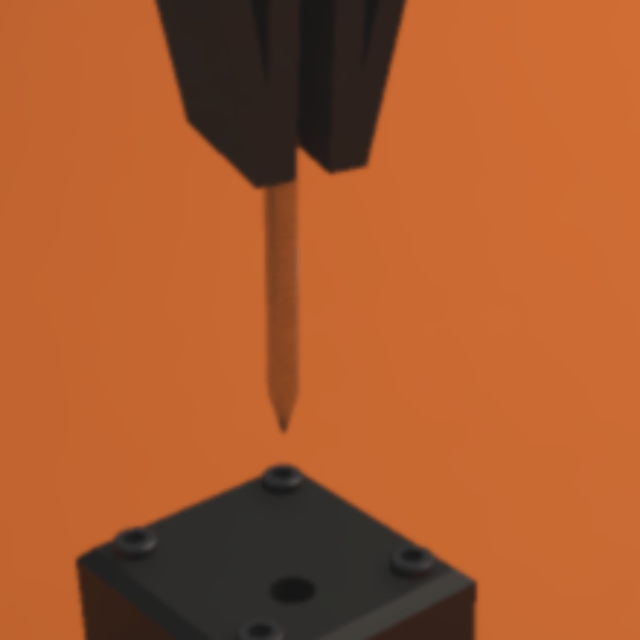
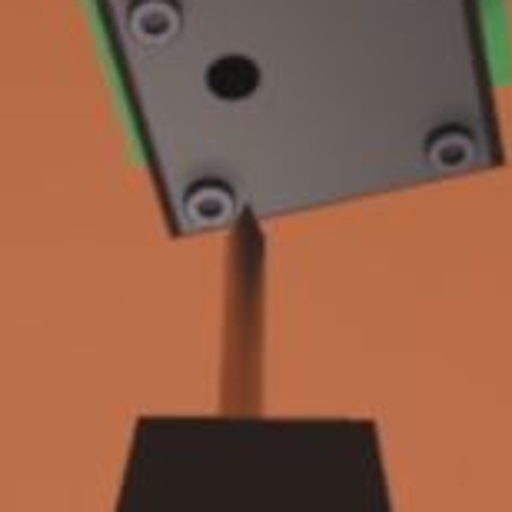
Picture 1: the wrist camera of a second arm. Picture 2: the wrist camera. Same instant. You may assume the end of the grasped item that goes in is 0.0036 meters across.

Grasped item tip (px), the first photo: x=283, y=431
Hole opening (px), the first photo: x=292, y=590
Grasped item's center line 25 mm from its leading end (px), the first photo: x=281, y=231
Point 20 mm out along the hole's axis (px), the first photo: x=285, y=444
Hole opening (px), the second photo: x=233, y=77
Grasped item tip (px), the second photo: x=247, y=205
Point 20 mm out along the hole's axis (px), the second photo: x=245, y=196
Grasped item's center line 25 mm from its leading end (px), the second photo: x=241, y=392
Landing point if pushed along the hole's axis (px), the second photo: x=233, y=76
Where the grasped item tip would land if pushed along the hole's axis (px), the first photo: x=291, y=590
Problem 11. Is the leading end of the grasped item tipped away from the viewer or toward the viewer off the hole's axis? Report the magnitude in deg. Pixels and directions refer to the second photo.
Away, 1°
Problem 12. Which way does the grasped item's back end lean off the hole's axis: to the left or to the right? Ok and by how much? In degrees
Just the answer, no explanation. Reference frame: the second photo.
Left, 5°
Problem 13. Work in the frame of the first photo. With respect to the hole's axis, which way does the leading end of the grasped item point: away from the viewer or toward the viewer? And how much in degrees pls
Away, 4°
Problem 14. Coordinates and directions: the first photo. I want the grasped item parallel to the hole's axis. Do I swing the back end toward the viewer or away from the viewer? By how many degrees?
Away, 4°
